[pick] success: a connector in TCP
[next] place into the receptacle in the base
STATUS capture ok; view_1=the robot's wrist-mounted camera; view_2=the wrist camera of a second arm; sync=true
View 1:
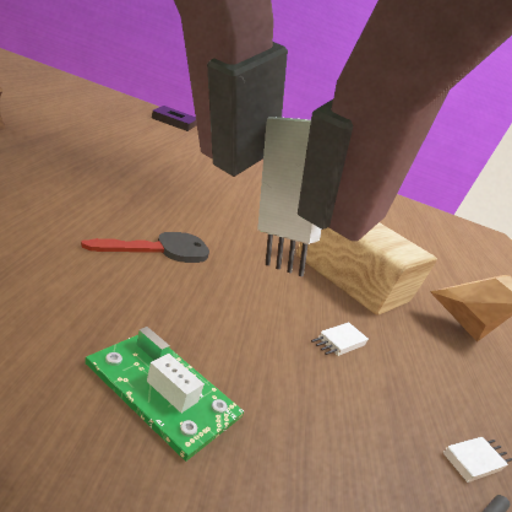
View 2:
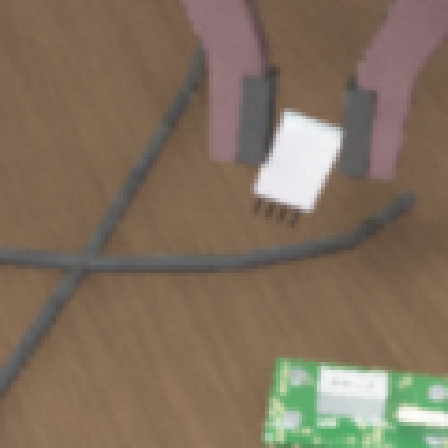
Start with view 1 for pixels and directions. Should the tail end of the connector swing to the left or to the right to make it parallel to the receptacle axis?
Right
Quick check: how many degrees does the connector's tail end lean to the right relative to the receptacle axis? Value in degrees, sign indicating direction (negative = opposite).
-14
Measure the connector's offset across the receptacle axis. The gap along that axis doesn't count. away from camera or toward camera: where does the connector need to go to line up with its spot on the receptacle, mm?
away from camera, 11 mm
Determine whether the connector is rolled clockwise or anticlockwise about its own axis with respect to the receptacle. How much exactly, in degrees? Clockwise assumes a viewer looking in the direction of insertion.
1° clockwise
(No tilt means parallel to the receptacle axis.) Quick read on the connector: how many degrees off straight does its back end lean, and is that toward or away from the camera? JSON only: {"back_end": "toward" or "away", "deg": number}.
{"back_end": "away", "deg": 8}
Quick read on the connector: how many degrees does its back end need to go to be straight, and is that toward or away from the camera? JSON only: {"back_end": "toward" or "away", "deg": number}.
{"back_end": "toward", "deg": 8}
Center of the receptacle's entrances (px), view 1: x=177, y=373
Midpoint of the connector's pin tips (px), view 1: x=283, y=270
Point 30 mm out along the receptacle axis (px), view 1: x=202, y=281
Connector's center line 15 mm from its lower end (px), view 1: x=293, y=187
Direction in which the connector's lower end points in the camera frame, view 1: [-0.07, 0.88, 0.47]
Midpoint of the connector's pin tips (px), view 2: x=273, y=219
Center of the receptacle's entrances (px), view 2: x=353, y=383
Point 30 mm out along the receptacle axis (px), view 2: x=362, y=288
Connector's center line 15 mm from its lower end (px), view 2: x=296, y=165
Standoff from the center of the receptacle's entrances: 45 mm
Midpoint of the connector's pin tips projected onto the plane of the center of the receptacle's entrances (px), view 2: x=268, y=367
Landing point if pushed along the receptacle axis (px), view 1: x=223, y=420
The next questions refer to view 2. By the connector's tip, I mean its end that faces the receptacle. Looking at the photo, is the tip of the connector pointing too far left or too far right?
It's pointing too far left.
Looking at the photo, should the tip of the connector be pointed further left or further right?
It should be pointed further right.
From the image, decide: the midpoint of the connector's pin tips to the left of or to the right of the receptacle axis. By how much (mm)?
19 mm left
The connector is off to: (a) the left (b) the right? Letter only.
a
